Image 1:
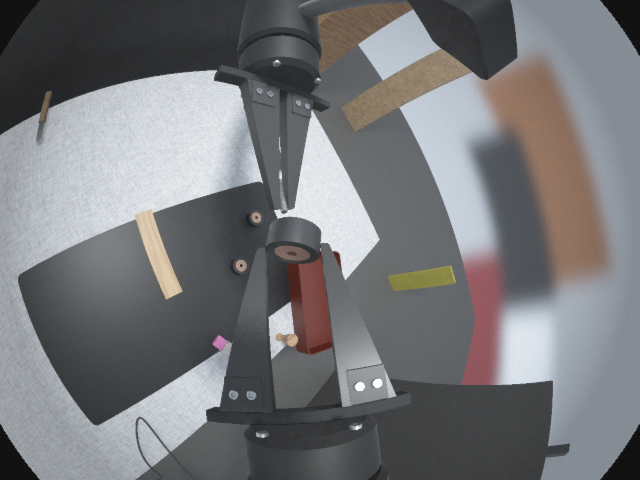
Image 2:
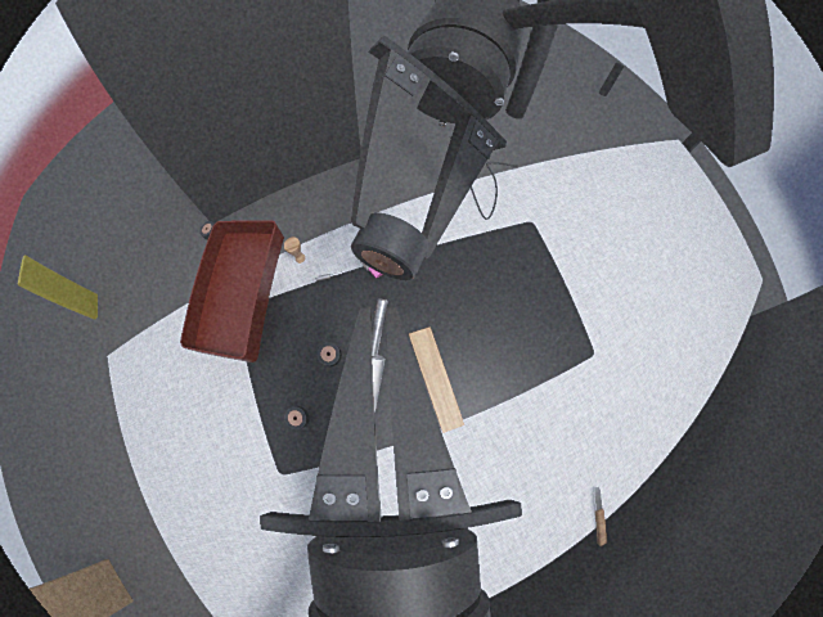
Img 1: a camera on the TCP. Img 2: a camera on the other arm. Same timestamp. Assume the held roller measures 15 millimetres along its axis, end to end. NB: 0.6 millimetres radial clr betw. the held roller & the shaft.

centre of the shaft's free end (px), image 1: (284, 212)
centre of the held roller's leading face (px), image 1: (295, 230)
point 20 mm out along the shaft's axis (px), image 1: (290, 239)
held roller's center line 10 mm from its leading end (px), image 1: (293, 245)
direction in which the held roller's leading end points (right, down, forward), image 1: [0.09, -0.89, 0.46]
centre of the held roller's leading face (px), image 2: (381, 263)
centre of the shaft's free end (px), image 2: (382, 299)
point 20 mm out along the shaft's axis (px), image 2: (392, 252)
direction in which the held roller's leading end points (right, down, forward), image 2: [-0.41, 0.89, -0.21]
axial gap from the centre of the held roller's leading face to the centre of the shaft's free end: 14.4 mm
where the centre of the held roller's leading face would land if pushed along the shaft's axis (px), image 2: (374, 298)
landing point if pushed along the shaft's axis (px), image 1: (291, 210)
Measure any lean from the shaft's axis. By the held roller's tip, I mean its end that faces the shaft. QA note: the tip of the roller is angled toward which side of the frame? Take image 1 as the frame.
Right
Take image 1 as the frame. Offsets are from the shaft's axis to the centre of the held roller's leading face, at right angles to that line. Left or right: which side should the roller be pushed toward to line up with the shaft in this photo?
left
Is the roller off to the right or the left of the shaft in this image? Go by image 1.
The right
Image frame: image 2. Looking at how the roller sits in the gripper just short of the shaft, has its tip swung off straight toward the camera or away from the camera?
Its tip has swung 14° toward the camera.
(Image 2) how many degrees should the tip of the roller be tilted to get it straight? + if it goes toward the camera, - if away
-14°
